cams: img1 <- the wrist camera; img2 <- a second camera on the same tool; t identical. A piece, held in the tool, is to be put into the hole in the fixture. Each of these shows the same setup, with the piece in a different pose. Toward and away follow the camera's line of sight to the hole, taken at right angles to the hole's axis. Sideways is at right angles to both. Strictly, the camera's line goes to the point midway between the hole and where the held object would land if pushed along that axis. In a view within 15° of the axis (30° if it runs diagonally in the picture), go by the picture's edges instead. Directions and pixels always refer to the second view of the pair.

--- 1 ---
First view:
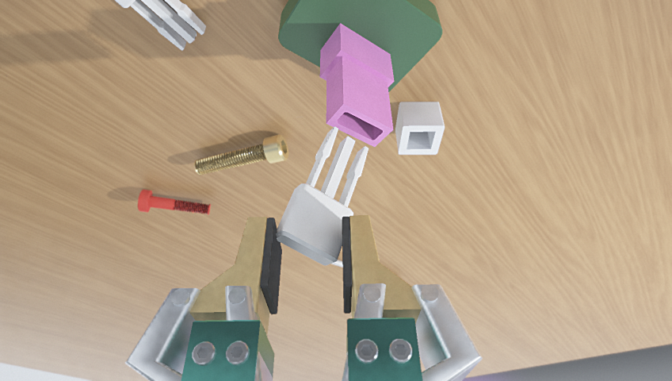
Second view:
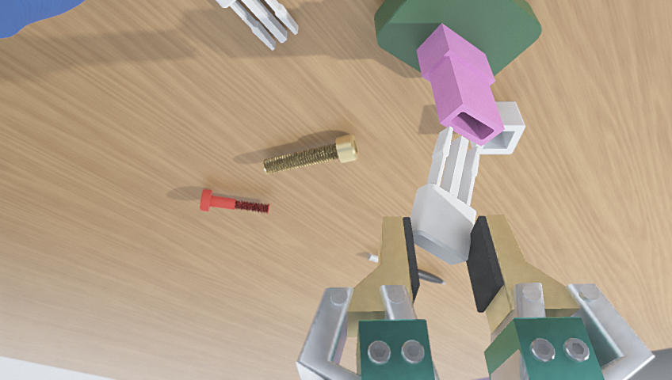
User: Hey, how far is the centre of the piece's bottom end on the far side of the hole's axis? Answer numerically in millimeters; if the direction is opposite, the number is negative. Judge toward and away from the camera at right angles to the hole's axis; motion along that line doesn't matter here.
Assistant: 2
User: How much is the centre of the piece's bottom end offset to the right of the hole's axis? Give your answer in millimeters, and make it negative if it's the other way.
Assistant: -6
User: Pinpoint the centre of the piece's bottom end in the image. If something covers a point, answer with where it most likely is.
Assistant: [459, 140]
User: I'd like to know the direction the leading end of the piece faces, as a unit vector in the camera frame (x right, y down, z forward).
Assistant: [0.31, -0.81, 0.49]
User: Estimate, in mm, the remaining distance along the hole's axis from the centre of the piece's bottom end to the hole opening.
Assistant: 3 mm

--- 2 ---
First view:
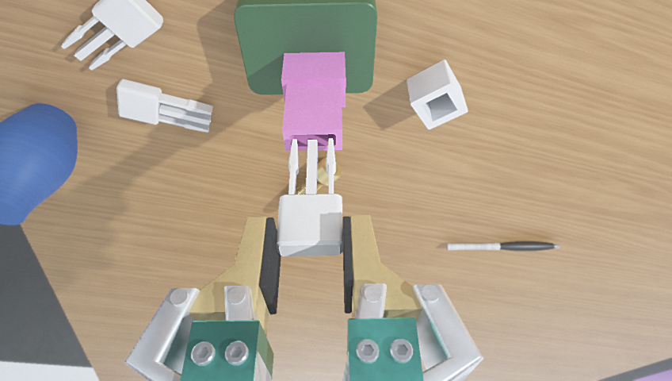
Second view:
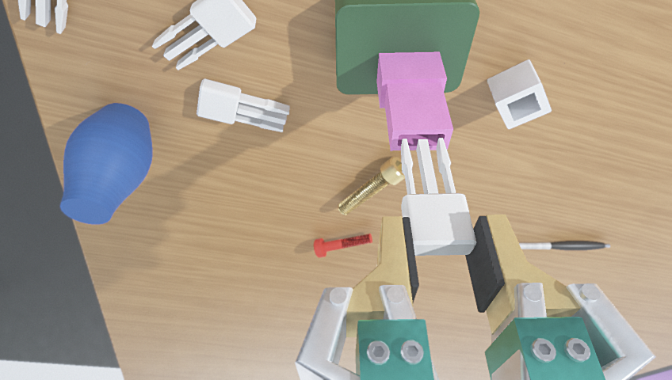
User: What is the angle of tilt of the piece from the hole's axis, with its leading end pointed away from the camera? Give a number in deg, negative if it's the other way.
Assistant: 0.0
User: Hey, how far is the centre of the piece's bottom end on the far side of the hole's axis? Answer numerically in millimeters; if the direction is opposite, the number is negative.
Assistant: 0
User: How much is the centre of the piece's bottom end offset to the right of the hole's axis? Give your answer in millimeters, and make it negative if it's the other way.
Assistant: 0
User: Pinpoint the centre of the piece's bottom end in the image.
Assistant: [421, 143]
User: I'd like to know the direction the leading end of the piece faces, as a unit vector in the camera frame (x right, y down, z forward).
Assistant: [-0.01, -0.79, 0.61]
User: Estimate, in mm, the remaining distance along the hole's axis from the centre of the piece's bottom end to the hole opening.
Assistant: 2 mm

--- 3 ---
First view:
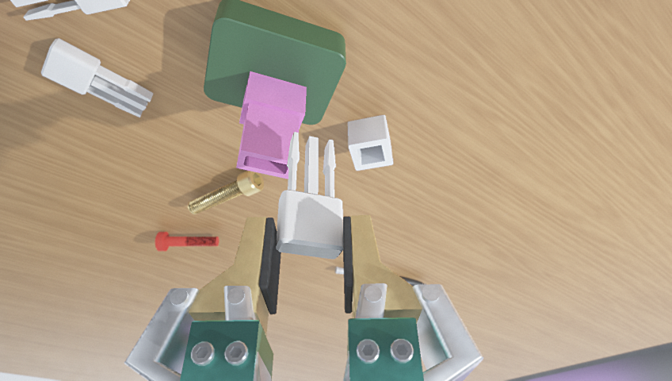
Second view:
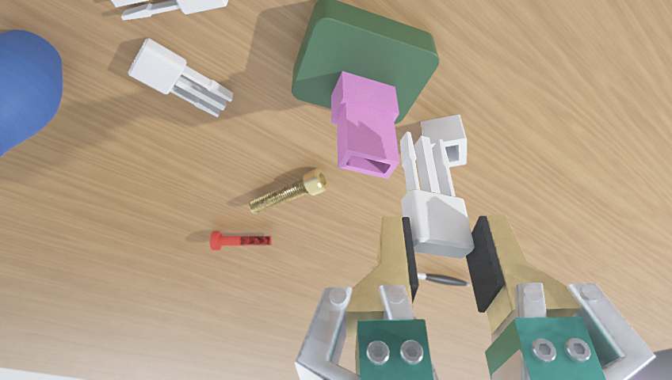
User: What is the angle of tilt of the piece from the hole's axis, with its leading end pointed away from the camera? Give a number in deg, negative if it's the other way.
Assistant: -2.5
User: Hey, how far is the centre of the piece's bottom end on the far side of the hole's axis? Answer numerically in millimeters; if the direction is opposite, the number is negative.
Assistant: -10
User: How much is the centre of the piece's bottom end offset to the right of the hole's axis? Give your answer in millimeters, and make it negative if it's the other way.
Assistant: 22
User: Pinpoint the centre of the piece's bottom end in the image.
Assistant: [421, 140]
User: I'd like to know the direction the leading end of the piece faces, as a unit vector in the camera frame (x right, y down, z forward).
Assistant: [-0.02, -0.82, 0.57]
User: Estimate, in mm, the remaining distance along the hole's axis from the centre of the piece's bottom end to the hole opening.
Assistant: 0 mm

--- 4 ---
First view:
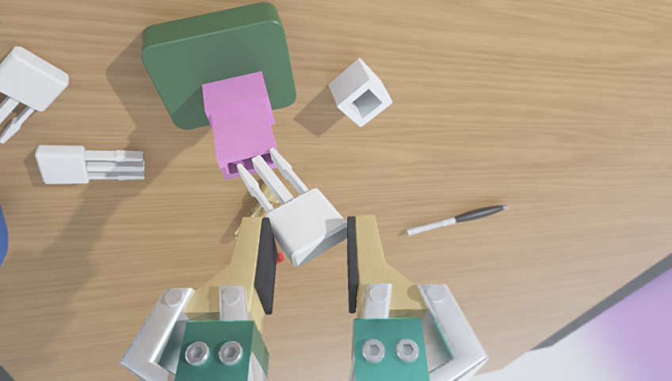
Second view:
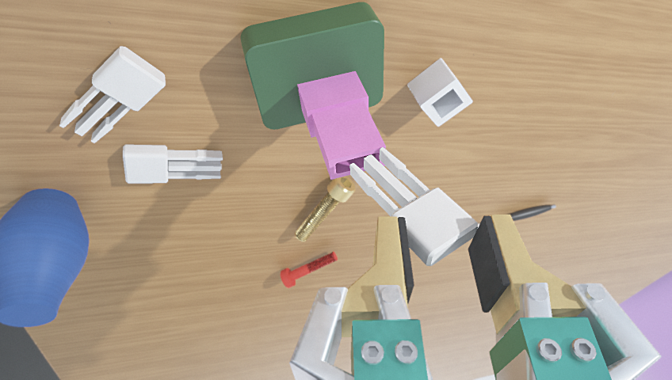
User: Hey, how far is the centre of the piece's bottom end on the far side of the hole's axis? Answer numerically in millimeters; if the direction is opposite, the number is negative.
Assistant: -2
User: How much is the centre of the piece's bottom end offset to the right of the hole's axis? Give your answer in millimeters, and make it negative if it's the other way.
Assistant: 4
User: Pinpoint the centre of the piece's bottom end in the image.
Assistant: [366, 161]
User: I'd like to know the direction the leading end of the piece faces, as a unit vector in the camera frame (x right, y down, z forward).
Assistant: [-0.55, -0.62, 0.55]
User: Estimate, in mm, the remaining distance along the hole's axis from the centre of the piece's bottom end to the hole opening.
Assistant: 3 mm

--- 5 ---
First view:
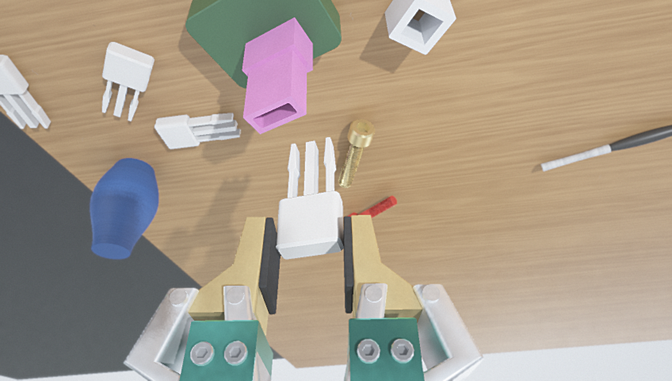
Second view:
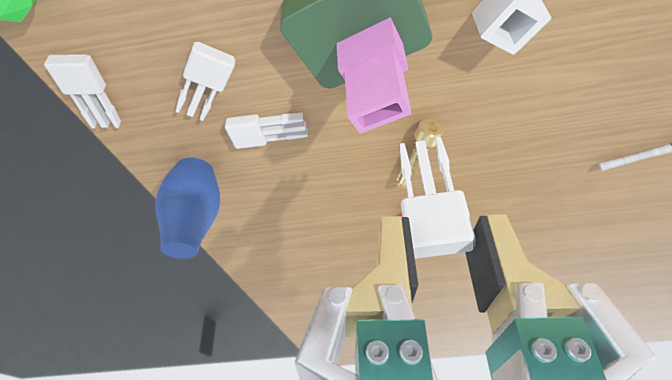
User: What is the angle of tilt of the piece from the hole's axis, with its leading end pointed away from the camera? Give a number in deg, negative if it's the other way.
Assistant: 4.5
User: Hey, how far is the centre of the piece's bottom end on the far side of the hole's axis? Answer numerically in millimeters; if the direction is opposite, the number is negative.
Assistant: 6
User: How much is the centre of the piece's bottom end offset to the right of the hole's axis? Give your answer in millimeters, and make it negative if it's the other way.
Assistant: 14
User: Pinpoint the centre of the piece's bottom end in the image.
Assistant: [420, 145]
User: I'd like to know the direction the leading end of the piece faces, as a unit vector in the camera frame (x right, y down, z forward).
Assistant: [-0.01, -0.78, 0.63]
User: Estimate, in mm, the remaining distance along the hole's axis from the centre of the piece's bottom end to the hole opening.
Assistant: 14 mm
